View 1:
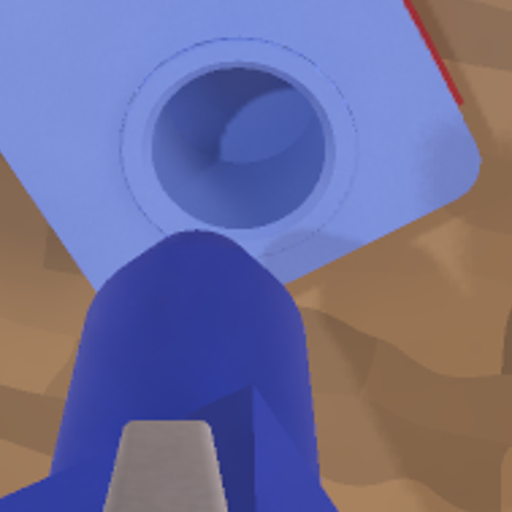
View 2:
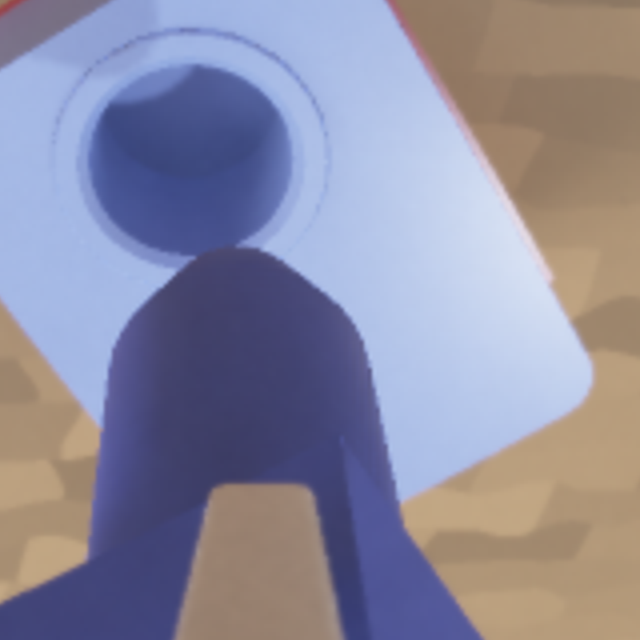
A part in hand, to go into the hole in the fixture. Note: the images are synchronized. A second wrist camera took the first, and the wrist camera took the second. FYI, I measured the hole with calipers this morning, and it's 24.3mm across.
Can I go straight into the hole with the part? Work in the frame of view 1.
No. Move the part 3.8 mm right. Then push it straight in.
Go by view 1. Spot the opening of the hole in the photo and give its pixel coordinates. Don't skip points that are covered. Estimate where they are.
x=238, y=154
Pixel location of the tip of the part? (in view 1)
x=197, y=284
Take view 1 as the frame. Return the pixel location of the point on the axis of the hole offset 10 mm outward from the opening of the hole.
x=237, y=182
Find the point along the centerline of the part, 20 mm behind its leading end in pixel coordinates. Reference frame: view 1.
x=191, y=382
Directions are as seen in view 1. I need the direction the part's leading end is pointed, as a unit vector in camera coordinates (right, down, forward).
[0.04, -0.37, 0.93]
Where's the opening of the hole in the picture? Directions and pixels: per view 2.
x=191, y=166
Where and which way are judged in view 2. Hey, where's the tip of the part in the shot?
x=236, y=310
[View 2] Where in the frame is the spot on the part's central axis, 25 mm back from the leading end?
x=243, y=463
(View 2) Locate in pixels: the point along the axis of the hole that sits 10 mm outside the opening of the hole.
x=191, y=199
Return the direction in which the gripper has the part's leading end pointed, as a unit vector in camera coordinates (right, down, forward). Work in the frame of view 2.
[-0.04, -0.39, 0.92]
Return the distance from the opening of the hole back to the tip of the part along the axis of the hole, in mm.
37.8 mm
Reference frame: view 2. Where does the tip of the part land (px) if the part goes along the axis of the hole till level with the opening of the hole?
x=223, y=162
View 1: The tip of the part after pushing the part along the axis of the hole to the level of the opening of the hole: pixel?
x=210, y=156
